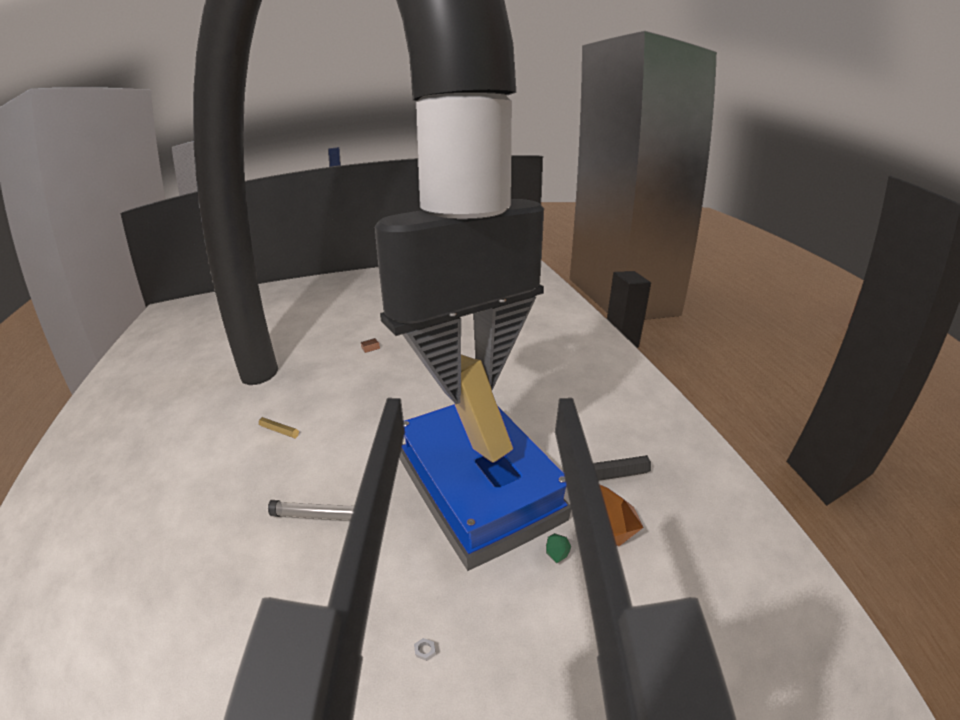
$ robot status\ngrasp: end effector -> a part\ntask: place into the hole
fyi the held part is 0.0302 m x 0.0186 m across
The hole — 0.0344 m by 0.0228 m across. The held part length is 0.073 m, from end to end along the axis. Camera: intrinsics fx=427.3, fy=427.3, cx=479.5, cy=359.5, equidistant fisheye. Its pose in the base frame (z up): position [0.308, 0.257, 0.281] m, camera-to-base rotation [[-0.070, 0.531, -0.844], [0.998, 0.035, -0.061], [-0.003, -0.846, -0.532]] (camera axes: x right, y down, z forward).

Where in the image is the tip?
(492, 449)
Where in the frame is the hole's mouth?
(497, 467)
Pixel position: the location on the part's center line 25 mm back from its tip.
(482, 421)
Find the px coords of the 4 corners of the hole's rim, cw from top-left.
(473, 458), (498, 448), (522, 476), (496, 488)
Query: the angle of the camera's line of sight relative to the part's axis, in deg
57.6
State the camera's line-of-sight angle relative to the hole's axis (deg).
43.4
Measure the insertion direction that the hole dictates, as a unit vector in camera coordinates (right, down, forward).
[0.00, 0.85, 0.53]
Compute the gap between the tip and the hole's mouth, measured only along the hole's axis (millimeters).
13.3
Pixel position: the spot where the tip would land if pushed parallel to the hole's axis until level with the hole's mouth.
(492, 461)
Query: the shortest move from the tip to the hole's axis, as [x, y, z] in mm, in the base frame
[5.9, 4.1, 0.0]
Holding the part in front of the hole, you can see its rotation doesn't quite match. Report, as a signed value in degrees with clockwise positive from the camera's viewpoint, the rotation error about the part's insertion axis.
-4.0 degrees
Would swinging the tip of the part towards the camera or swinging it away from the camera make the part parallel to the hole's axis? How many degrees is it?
9.4° away
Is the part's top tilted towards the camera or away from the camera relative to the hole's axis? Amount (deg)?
9.4° away
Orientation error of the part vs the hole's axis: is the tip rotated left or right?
right
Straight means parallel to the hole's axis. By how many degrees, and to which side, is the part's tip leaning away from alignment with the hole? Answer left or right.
19.0 degrees, right
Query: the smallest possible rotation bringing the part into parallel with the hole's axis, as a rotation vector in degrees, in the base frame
[-19, 9, 0]
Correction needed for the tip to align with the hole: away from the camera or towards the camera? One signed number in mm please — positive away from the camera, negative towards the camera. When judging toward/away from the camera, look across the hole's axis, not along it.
-5.9
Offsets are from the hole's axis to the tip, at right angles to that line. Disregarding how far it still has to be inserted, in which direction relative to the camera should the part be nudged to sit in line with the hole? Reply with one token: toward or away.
toward
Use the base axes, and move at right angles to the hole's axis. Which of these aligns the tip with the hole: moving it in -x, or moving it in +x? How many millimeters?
5.9 mm +x
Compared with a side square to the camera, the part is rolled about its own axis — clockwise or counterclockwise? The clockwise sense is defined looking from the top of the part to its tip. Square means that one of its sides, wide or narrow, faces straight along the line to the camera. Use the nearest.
counterclockwise
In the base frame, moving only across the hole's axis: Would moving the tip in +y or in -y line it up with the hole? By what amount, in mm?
4.1 mm +y
